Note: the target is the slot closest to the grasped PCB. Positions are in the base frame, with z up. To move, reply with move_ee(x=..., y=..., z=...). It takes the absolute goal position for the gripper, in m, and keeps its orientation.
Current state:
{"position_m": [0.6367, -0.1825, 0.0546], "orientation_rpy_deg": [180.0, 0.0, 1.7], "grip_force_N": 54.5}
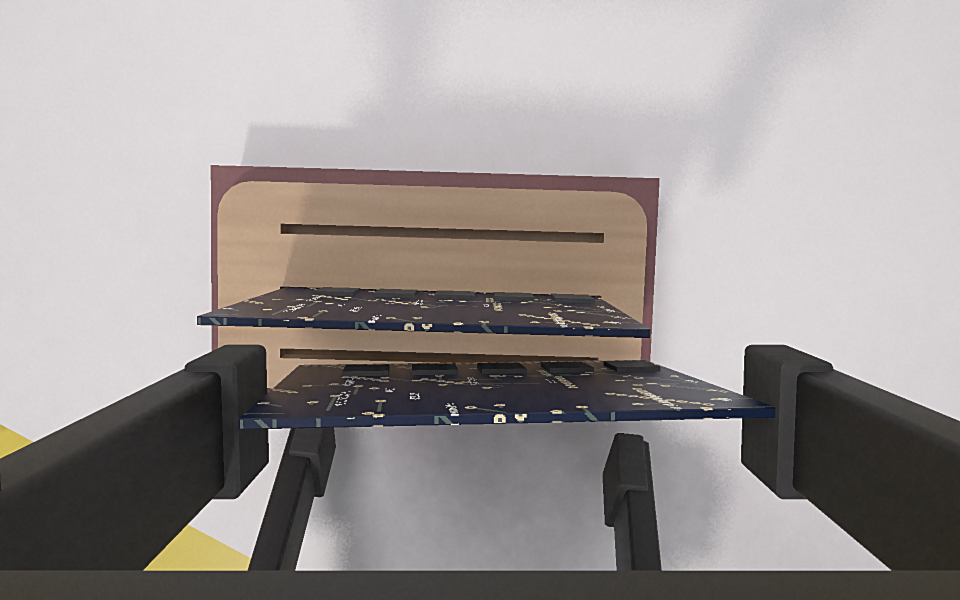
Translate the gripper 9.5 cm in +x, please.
move_ee(x=0.7317, y=-0.1825, z=0.0546)
